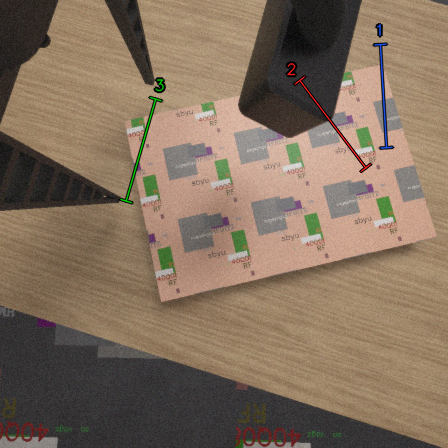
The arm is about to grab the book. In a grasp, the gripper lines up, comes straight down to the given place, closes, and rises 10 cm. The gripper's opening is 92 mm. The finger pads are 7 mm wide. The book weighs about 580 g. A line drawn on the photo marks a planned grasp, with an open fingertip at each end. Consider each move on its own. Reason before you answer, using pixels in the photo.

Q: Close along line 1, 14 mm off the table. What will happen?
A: Open fingertips: (386, 147) and (380, 44)
Way in: a finger hits the book at (389, 148).
Answer: A finger hits the book on the way in.

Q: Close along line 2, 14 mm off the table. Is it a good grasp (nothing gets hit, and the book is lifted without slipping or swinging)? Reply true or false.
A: Open fingertips: (299, 80) and (365, 167)
Way in: a finger hits the book at (372, 171).
Answer: false
